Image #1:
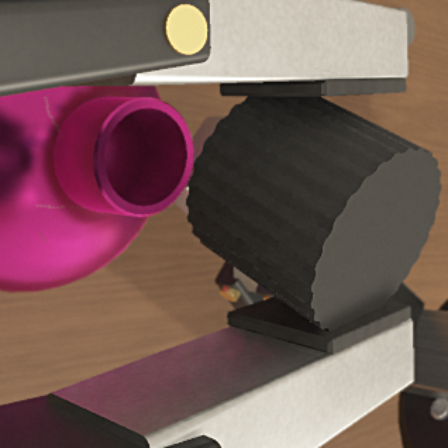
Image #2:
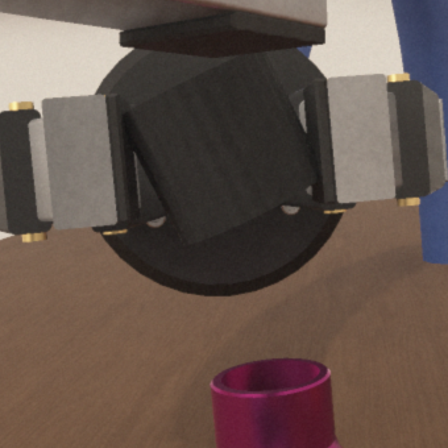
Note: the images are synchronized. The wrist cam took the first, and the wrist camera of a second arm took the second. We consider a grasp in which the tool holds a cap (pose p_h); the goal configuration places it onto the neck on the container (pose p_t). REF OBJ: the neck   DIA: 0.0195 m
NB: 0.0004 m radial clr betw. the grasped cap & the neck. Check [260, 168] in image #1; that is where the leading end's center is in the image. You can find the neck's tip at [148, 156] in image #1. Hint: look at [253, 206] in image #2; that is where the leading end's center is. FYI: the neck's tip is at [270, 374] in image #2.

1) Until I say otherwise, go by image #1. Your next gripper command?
Swing the cap's rear end 21° up in the image and 5° toward the camera, pivoting on its leading end. Shift the cap 2.0 mm away from the camera. Then guide it straight on.

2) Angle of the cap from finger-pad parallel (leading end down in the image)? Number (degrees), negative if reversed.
-22
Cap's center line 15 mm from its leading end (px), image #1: [340, 216]
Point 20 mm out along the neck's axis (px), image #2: [259, 253]
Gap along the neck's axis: 27.3 mm
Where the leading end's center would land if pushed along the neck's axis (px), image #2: [268, 371]
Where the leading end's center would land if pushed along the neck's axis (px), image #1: [137, 159]

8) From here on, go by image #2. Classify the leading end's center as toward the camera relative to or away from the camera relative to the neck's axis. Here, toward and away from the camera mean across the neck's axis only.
Away

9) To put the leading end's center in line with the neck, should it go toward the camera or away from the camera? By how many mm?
2.1 mm toward
